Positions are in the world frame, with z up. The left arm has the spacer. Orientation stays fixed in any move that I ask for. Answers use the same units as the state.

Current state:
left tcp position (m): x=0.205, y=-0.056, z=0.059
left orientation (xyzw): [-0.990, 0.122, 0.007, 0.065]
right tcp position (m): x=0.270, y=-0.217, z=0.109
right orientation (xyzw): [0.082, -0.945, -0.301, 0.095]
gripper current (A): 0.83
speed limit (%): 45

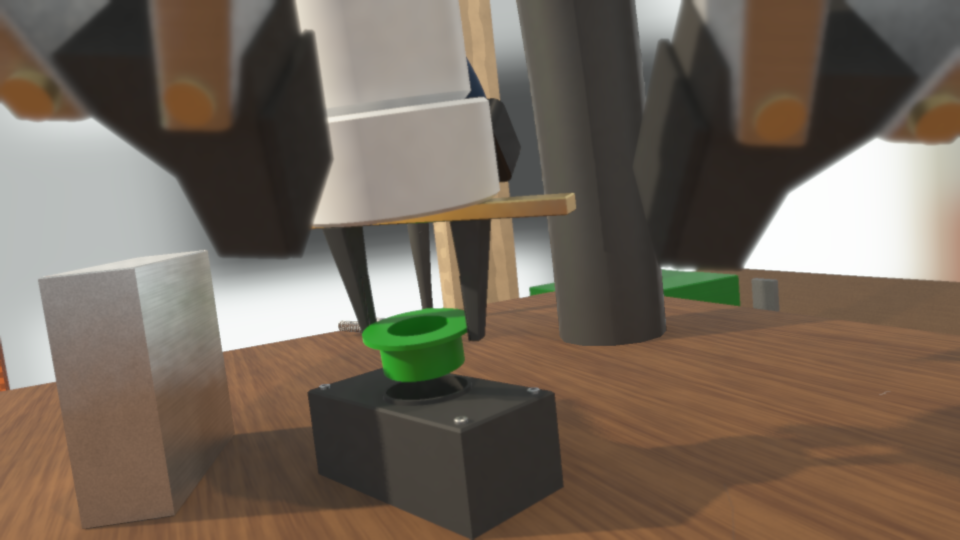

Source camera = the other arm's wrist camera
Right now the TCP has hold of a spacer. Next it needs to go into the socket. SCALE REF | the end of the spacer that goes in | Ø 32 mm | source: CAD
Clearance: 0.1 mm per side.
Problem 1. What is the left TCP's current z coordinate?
0.059

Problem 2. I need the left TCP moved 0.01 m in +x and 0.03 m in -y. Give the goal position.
x=0.215, y=-0.086, z=0.059
